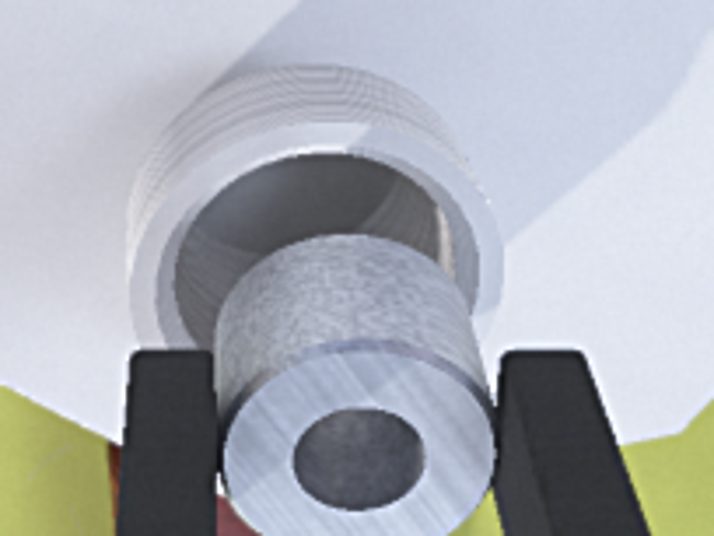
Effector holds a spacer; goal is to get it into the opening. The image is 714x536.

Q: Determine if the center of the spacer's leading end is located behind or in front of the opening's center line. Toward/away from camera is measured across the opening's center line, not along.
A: Behind
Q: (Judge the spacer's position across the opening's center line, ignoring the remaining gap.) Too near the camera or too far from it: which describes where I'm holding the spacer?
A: Too far from it.
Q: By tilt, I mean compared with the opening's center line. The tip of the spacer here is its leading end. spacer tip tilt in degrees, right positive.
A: 5
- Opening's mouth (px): (318, 288)
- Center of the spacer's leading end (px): (343, 342)
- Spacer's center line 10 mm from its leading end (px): (353, 415)
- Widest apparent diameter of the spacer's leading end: 257 px
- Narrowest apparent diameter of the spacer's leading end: 206 px
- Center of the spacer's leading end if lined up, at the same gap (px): (326, 321)
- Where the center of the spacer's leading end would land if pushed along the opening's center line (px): (334, 309)
